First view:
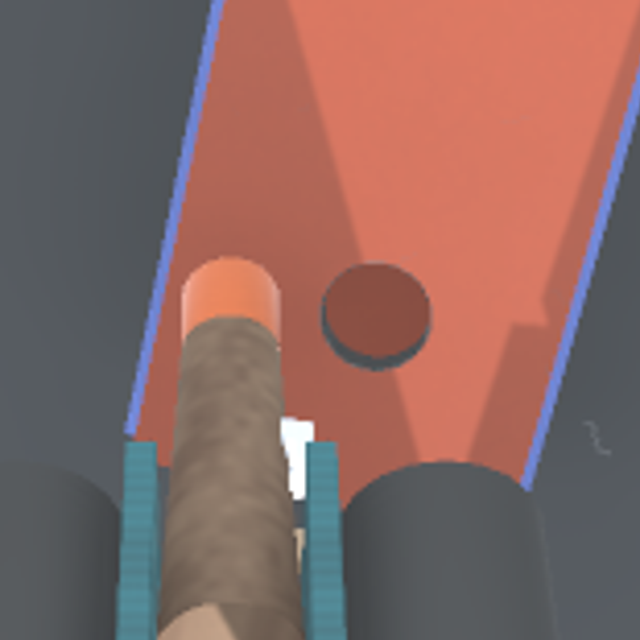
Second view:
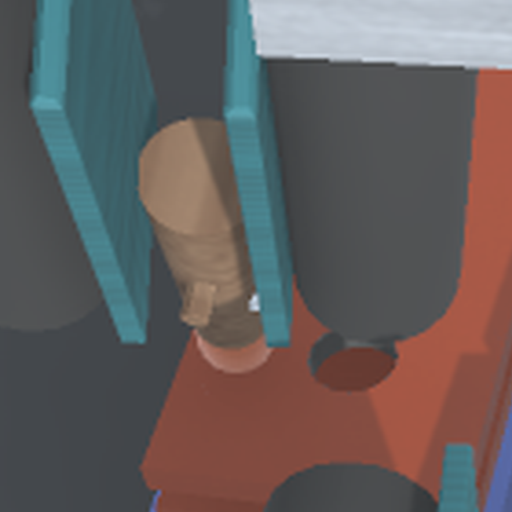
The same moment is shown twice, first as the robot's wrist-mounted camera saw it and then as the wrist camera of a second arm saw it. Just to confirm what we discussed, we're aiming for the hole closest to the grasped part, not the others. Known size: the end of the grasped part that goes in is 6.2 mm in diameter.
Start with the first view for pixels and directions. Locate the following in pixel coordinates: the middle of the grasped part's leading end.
(230, 294)

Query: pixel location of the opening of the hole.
(375, 317)

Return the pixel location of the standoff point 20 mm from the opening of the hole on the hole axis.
(353, 418)

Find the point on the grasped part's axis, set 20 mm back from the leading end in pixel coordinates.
(230, 507)

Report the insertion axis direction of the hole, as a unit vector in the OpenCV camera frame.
[0.12, -0.40, 0.91]

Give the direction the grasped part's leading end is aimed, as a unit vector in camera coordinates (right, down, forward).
[0.00, -0.72, 0.70]

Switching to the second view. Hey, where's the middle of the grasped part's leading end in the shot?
(236, 337)

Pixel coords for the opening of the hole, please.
(352, 357)

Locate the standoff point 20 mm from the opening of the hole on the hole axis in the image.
(317, 179)

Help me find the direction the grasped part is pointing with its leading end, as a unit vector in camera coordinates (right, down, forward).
[-0.13, 0.22, 0.97]

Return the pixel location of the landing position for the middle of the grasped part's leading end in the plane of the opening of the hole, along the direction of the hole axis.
(239, 348)

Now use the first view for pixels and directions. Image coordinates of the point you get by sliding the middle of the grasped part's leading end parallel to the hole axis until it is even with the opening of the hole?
(232, 289)

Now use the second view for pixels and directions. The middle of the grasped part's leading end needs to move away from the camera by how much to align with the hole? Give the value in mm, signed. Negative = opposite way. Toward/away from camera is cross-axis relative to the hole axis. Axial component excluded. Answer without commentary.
-3.6

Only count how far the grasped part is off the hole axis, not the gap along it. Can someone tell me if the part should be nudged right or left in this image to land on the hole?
It should be nudged right.

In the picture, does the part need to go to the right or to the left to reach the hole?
It needs to go to the right.

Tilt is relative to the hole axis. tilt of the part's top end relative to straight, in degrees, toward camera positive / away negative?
+23°

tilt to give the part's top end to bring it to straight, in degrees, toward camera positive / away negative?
-23°
